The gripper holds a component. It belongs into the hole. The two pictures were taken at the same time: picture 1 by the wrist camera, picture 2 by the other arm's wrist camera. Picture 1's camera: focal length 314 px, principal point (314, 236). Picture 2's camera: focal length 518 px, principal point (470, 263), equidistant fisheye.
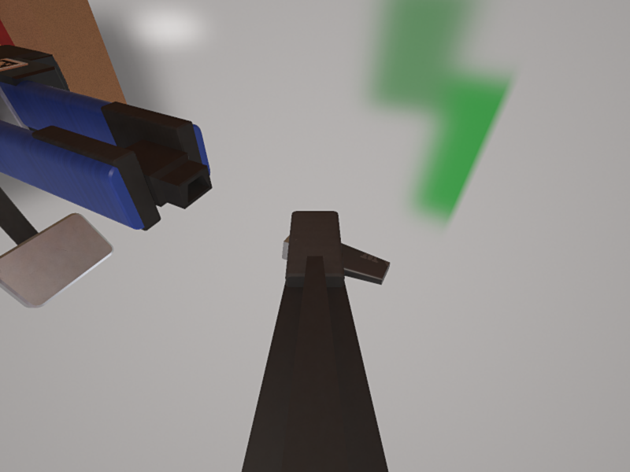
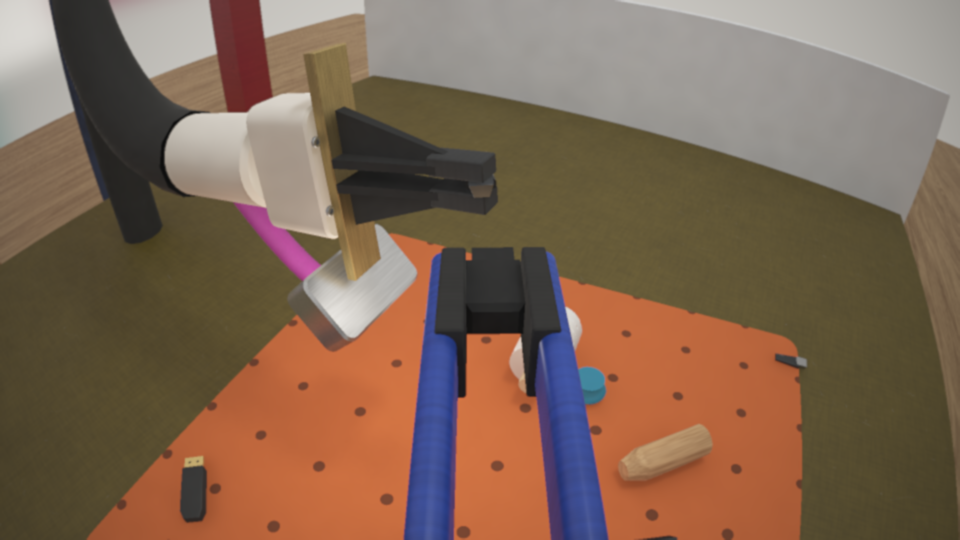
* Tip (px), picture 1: (289, 242)
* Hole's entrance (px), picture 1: (197, 187)
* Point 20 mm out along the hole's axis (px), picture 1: (248, 204)
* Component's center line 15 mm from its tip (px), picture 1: (335, 257)
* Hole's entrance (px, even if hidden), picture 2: (492, 257)
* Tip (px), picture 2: (481, 191)
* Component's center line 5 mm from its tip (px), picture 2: (481, 186)
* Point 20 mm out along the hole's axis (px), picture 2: (490, 226)
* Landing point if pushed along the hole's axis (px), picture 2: (483, 242)
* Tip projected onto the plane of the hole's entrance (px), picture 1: (195, 207)

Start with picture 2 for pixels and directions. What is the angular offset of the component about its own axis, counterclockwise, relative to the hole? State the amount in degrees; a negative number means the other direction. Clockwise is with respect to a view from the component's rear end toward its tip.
-3

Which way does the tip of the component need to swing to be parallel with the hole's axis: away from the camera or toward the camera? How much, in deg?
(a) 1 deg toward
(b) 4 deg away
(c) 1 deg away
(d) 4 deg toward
b

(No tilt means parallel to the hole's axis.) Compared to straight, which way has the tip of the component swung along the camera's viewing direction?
Toward the camera

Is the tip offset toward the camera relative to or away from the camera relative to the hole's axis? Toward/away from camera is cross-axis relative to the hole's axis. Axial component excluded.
Toward

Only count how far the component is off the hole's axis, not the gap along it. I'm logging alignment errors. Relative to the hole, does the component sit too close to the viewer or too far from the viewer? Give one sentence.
It sits too close to the viewer.

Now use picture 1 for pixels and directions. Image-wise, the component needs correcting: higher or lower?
Higher
